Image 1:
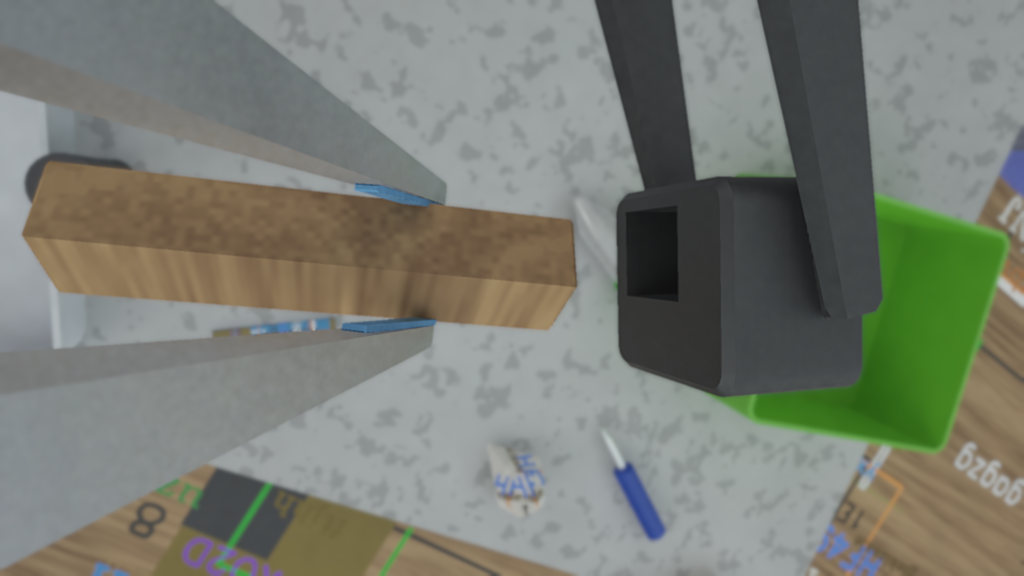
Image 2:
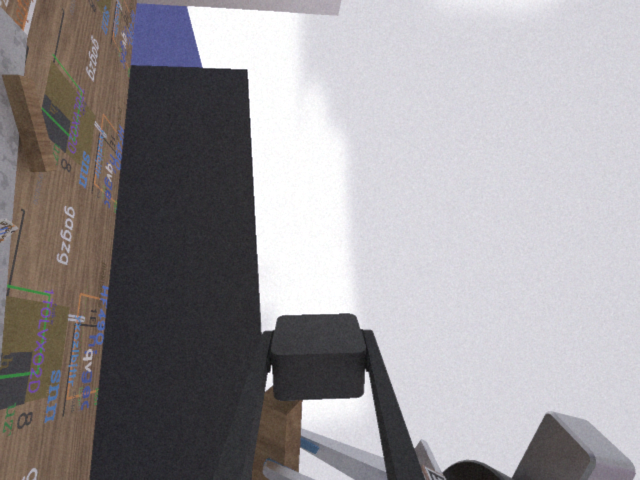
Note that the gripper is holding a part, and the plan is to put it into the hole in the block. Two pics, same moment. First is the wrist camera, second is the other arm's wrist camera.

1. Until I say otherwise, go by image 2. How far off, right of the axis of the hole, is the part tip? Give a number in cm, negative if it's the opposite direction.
-1.5
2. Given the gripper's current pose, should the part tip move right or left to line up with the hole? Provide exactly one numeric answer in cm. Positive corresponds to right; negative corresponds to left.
+1.5
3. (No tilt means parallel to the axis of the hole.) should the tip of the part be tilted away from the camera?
no
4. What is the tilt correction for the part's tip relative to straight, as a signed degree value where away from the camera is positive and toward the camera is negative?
-7°
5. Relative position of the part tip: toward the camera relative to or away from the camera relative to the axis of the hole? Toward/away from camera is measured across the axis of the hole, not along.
Away
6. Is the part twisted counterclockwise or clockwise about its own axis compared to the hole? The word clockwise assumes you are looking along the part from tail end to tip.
Counterclockwise
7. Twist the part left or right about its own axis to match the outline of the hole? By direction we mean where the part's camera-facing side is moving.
Right
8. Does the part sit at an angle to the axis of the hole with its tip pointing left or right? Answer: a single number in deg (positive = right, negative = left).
+5
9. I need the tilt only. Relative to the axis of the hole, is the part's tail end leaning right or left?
Left
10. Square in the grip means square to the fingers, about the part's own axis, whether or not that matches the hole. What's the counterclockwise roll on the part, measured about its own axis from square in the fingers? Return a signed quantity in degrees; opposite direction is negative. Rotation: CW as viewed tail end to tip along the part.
+30
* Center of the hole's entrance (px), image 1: (650, 253)
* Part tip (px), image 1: (562, 277)
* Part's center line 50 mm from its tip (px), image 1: (287, 251)
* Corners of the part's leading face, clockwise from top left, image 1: (573, 224), (577, 286), (551, 326), (548, 269)
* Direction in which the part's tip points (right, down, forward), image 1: [0.97, 0.09, 0.21]
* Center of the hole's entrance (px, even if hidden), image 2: (309, 383)
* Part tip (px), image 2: (279, 397)
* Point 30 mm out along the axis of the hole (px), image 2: (310, 435)
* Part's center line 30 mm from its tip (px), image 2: (276, 453)
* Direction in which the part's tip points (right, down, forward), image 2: [0.06, -0.99, -0.13]
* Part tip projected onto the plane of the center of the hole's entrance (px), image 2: (278, 378)
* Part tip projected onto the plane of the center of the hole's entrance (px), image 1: (615, 275)
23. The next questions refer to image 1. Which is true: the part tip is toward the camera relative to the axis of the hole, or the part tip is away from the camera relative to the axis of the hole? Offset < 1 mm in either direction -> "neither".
Away
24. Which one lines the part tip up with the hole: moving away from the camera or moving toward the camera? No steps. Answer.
Toward
